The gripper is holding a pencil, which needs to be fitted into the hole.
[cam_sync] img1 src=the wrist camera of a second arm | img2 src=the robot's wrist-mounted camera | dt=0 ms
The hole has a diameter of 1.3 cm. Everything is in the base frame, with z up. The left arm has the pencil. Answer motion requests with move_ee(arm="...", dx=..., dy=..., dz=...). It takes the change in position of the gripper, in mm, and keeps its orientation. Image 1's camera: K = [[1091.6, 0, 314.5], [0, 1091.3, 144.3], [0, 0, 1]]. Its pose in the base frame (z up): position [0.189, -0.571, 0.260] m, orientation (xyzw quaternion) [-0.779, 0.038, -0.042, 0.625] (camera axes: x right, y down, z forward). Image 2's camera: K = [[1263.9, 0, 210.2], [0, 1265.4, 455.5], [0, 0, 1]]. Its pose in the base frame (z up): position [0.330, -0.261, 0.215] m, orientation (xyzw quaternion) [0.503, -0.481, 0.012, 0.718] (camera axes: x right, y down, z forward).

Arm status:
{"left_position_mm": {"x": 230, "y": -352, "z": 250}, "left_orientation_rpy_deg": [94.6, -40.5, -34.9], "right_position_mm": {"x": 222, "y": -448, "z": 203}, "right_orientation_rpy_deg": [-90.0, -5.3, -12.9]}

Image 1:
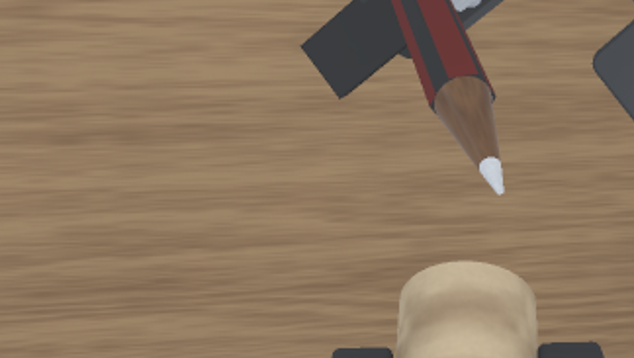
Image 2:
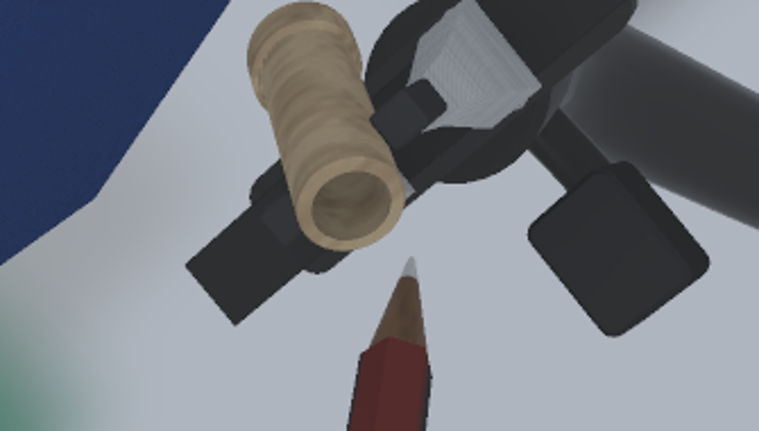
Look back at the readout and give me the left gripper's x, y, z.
{"x": 230, "y": -352, "z": 250}
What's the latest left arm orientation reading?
[94.6, -40.5, -34.9]
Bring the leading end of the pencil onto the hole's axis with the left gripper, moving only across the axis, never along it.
move_ee(arm="left", dx=-3, dy=4, dz=-4)
